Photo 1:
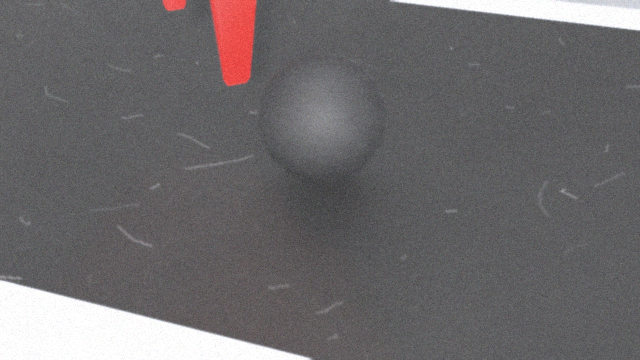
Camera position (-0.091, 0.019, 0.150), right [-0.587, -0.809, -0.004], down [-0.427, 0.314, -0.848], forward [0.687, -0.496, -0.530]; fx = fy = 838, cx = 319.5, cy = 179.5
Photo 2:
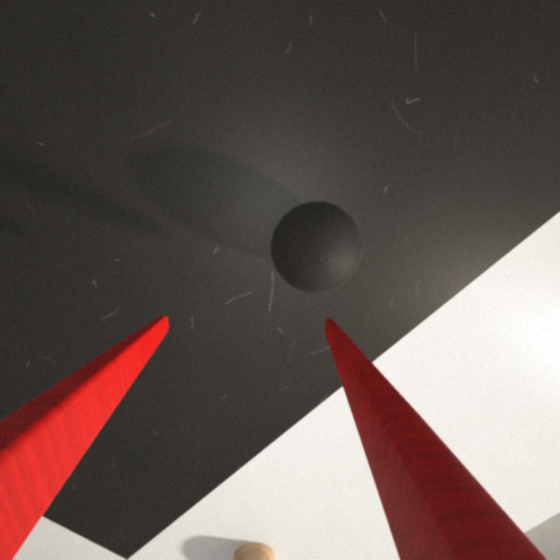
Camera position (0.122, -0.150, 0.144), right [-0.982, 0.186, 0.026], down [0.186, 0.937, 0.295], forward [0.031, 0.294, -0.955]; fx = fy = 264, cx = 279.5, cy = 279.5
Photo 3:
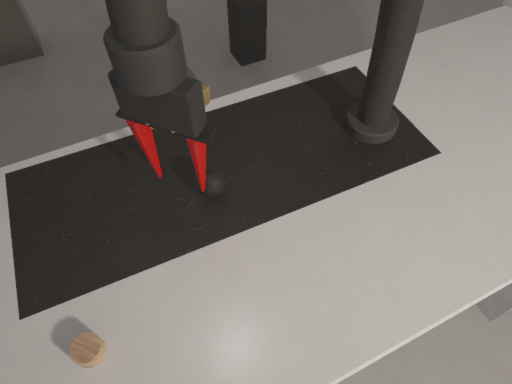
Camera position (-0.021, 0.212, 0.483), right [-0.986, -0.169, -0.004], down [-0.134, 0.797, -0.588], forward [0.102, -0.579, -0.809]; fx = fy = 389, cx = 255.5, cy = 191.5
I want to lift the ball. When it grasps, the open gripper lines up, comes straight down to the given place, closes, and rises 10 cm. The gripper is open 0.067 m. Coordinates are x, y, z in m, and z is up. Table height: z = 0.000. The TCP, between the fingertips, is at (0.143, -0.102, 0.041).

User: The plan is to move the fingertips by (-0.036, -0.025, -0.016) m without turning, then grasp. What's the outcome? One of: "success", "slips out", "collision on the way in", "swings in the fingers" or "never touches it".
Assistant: success

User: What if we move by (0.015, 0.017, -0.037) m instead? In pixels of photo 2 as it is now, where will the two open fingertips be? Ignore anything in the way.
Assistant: (176, 324) and (292, 326)

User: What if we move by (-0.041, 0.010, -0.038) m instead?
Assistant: (269, 294) and (385, 296)

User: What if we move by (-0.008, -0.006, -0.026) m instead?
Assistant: (198, 286) and (328, 288)

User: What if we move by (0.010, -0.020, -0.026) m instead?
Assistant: (155, 267) and (289, 270)

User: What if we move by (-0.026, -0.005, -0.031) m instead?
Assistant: (234, 279) and (360, 281)

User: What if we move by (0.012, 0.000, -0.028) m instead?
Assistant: (166, 302) and (293, 304)

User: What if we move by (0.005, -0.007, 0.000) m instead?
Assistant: (151, 310) and (310, 313)
